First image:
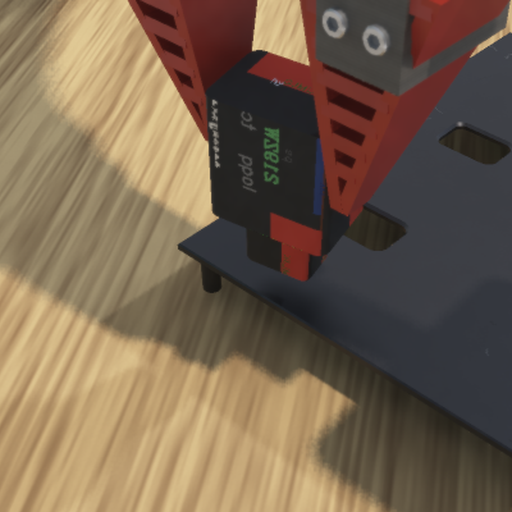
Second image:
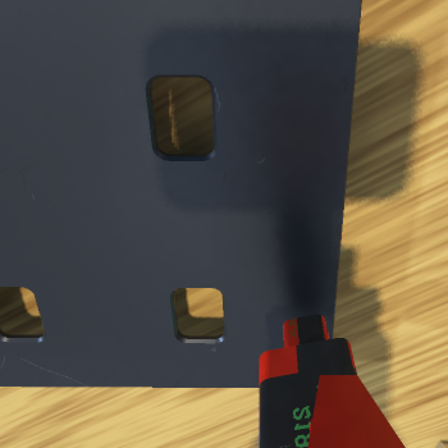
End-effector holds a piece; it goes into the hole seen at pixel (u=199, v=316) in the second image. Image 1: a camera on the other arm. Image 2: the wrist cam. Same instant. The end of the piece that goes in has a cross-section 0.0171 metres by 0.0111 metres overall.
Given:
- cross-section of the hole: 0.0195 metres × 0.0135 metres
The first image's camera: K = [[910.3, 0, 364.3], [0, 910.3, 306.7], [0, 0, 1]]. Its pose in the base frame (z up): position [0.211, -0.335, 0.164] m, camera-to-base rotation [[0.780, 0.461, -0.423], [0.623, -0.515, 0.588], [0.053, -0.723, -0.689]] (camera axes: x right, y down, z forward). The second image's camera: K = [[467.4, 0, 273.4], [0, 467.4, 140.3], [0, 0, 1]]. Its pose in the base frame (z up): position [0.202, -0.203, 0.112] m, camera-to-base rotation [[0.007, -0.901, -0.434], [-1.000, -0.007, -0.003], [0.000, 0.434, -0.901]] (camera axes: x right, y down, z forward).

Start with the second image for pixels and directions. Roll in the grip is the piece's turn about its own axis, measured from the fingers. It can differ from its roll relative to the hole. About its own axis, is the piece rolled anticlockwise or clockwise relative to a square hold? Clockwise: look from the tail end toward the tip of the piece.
Anticlockwise
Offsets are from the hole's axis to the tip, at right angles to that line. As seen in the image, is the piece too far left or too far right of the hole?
Too far right
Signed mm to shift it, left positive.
30 mm
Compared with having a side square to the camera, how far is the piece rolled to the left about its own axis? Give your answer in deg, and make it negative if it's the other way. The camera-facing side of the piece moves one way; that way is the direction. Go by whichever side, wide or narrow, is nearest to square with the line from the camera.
6
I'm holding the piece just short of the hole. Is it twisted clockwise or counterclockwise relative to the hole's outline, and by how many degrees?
Counterclockwise, 13 degrees.
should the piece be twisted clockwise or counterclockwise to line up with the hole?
clockwise
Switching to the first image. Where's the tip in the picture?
(286, 257)
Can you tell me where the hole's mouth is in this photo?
(365, 223)
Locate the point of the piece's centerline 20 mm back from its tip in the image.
(288, 191)
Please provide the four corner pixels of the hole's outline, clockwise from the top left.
(320, 219), (353, 197), (410, 227), (379, 252)
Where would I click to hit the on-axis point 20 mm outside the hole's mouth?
(369, 160)
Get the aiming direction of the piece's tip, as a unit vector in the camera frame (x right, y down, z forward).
[-0.08, 0.68, 0.73]
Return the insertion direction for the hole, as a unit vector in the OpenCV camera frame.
[-0.05, 0.72, 0.69]
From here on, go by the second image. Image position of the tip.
(308, 339)
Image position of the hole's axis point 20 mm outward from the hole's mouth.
(187, 380)
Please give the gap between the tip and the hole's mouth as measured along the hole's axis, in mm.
8
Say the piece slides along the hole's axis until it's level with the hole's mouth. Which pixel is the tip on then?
(306, 317)
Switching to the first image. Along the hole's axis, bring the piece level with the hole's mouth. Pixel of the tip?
(287, 280)
